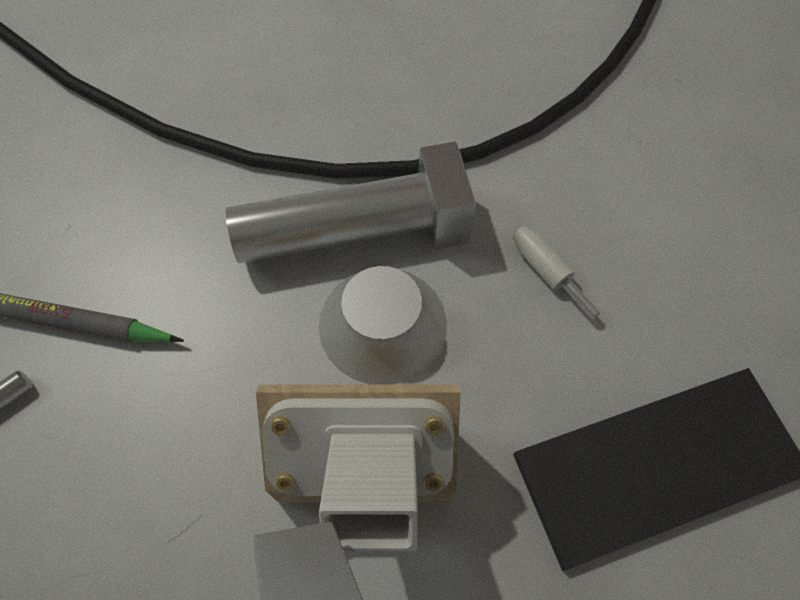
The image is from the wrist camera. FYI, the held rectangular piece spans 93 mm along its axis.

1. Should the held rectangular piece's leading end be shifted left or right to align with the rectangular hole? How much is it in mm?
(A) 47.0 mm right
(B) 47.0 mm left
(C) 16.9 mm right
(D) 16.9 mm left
C

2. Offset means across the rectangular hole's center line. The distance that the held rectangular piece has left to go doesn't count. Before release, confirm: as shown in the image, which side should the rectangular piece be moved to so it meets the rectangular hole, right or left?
Right

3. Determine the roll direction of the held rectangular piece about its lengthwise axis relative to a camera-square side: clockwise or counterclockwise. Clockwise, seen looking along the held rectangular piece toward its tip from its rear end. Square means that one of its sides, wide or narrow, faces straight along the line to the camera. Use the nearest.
clockwise

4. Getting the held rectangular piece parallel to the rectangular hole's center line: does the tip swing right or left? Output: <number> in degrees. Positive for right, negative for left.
14

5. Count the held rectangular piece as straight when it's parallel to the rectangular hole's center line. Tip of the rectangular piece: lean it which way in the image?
Right

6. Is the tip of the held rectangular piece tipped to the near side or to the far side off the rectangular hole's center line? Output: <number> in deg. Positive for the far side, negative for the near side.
16
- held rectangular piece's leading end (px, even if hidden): (294, 542)
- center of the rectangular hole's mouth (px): (368, 531)
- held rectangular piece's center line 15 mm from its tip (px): (303, 577)
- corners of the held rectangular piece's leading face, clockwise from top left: (256, 535), (329, 522), (331, 548), (258, 561)
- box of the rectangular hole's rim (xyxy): [327, 516, 408, 545]
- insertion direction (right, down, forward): [0.00, -0.39, 0.92]
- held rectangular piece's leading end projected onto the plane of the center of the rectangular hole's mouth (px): (297, 528)
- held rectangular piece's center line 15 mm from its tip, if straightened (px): (283, 593)
